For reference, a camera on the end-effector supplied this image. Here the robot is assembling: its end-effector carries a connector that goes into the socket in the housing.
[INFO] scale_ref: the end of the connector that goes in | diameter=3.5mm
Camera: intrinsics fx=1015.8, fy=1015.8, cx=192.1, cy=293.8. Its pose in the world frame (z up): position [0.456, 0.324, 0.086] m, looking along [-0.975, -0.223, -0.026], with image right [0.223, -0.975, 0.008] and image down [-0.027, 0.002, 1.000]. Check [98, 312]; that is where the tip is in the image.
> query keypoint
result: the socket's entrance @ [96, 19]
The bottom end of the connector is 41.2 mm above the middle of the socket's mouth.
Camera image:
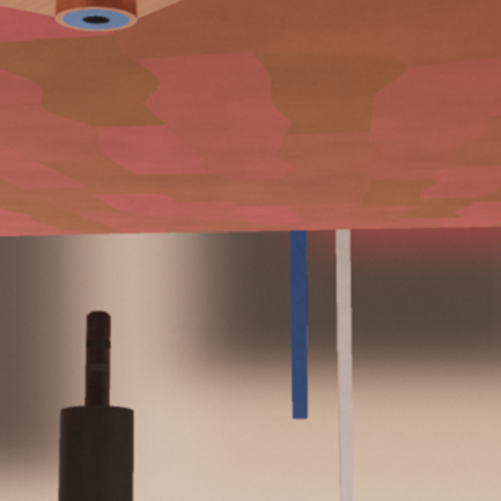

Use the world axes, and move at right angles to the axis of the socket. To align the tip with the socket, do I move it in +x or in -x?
+x
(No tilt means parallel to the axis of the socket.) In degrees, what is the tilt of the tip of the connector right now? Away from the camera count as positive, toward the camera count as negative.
+14°
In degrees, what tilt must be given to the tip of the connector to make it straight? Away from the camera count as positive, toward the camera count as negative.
-14°
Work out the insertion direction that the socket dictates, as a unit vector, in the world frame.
[0.00, 0.00, -1.00]
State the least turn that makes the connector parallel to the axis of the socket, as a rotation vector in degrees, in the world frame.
[3, -13, 0]
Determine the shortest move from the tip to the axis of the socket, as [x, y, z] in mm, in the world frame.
[2.1, 0.4, 0.0]
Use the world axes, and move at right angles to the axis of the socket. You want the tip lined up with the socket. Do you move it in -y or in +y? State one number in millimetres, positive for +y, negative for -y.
0.4
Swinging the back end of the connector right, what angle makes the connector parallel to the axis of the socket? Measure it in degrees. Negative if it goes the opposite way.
1
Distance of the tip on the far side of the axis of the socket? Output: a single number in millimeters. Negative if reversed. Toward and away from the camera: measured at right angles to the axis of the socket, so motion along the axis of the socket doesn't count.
2.1
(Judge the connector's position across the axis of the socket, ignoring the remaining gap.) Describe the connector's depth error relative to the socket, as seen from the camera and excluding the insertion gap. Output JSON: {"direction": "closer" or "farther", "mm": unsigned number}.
{"direction": "farther", "mm": 2.1}
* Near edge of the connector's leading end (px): [98, 310]
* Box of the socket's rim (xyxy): [82, 15, 110, 23]
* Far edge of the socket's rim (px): [96, 23]
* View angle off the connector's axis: 76°
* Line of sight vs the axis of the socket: 73°
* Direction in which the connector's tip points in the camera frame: [-0.01, -0.96, 0.26]
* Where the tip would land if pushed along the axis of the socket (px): [96, 24]
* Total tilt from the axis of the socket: 14°
